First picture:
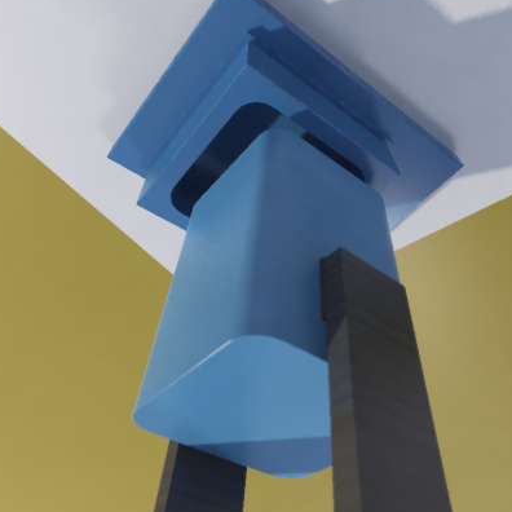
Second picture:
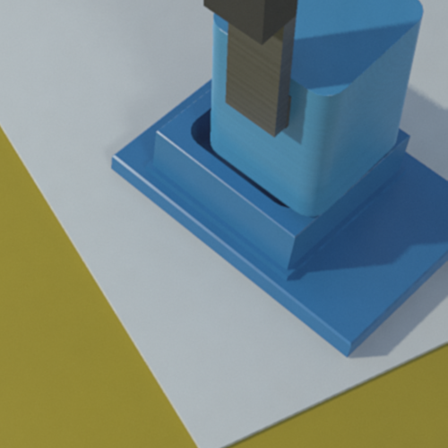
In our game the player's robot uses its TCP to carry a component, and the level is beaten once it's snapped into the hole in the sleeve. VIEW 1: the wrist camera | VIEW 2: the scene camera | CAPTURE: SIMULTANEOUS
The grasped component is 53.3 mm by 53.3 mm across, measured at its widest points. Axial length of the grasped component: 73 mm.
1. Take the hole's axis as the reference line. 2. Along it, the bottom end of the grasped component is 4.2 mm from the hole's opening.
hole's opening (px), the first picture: (267, 190)
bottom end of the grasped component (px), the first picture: (286, 208)
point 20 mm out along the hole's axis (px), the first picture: (267, 227)
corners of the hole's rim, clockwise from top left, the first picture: (251, 91), (374, 178), (279, 266), (161, 202)
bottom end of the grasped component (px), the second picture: (302, 138)
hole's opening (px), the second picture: (283, 133)
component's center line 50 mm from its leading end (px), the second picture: (312, 55)
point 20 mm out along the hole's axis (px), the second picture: (290, 99)
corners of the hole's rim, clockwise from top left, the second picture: (181, 131), (274, 57), (385, 134), (292, 216)
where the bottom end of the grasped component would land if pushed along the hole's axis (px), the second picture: (301, 145)
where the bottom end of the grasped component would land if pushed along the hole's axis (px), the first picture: (286, 201)
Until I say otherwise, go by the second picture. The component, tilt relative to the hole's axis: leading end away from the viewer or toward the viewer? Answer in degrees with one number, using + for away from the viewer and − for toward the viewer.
4.6
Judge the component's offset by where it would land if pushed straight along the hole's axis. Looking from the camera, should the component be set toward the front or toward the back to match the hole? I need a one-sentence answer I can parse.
It should be set toward the back.
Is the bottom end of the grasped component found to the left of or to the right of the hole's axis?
right
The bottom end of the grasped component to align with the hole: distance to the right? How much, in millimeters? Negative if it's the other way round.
-8
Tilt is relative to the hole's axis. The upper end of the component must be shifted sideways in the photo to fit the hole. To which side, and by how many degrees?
Right, 3.9°
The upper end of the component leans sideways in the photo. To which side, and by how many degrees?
Left, 3.9°
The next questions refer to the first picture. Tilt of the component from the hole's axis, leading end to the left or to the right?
right
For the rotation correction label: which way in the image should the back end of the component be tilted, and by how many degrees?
Right, 4.7°
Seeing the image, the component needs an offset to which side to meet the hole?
The left
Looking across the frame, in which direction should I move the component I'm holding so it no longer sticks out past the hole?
To the left.
